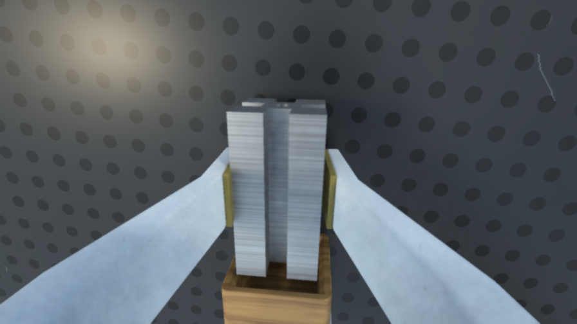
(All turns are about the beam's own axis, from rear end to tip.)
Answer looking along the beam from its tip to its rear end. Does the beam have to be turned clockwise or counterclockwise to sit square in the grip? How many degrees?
5° clockwise

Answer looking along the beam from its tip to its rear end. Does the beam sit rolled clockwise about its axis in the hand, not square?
No
